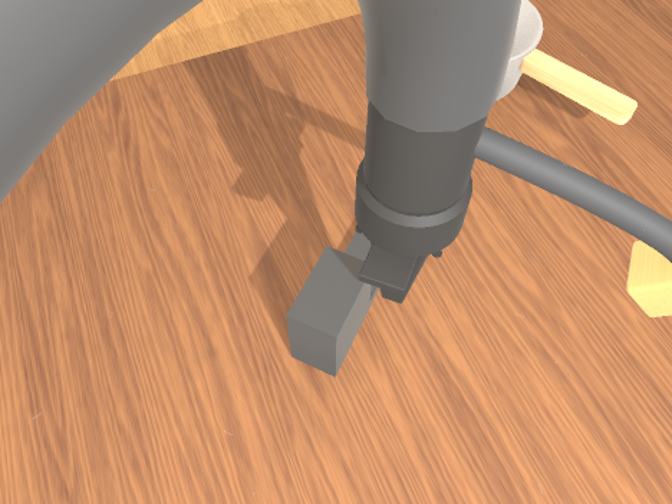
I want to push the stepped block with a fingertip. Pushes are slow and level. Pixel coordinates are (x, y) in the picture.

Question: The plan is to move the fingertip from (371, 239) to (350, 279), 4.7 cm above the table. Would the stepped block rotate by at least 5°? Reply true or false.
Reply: false
